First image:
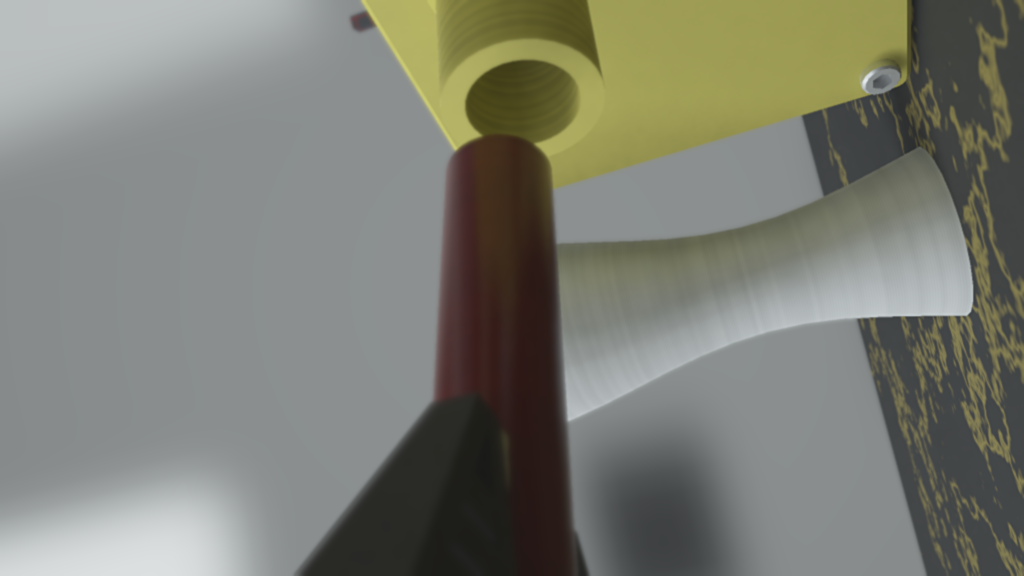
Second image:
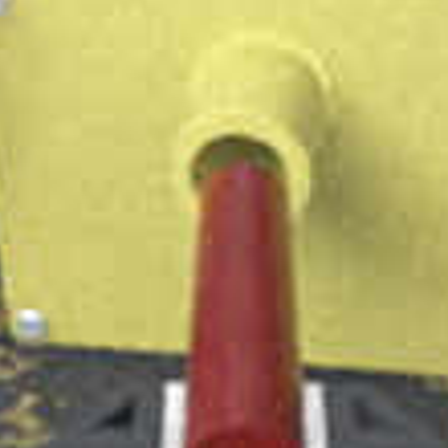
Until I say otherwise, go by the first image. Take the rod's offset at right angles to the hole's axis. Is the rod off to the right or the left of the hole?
It's off to the left.
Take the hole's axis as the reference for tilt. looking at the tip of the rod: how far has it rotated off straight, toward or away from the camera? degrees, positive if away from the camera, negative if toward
+7°
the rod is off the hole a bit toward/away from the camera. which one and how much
toward, 2 mm
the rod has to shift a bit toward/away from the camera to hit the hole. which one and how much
away, 2 mm
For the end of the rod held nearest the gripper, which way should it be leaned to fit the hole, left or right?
right
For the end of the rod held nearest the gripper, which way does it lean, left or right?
left
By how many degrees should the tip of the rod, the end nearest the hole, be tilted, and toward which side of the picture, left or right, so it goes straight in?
3° to the left
